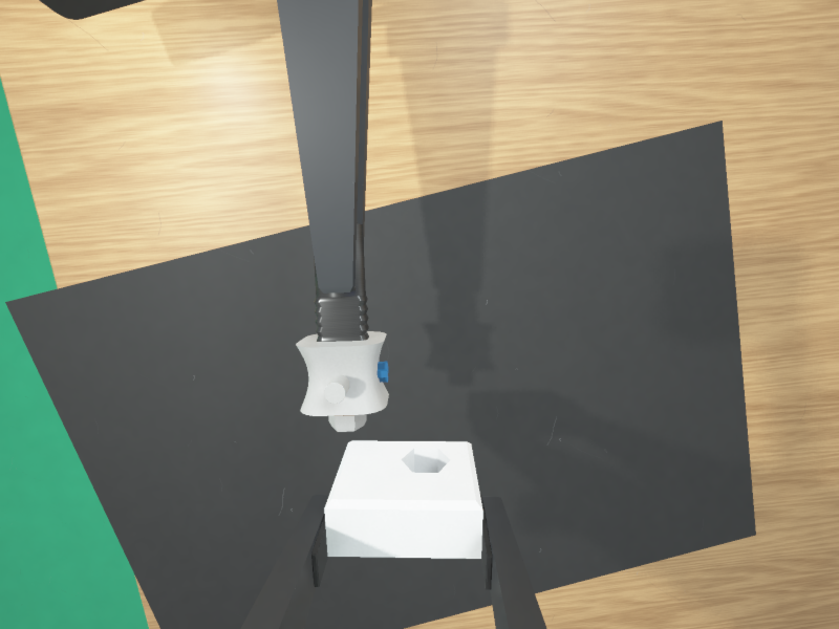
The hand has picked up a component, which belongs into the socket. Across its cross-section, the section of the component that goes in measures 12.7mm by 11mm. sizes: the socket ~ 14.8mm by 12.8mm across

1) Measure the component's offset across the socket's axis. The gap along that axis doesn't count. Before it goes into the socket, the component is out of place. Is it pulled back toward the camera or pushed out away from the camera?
Pushed out
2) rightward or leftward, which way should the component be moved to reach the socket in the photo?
rightward
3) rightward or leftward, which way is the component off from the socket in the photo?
leftward
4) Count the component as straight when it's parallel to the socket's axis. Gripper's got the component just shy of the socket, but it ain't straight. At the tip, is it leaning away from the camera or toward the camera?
Toward
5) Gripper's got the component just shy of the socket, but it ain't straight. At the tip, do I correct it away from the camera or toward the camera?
Away
